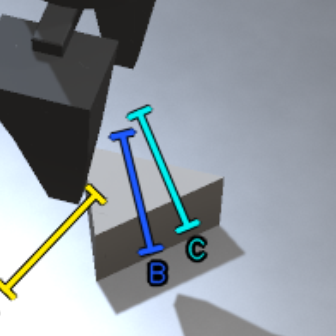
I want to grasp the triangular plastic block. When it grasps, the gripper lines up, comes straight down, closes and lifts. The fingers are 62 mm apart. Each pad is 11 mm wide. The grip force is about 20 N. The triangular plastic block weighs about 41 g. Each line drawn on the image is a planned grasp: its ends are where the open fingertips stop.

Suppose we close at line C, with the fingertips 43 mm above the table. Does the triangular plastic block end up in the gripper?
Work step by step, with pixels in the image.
Open fingertips: (139, 112) and (187, 226)
Way in: clear.
Between the pads: nothing. They close 9 mm short of it.
Answer: No.
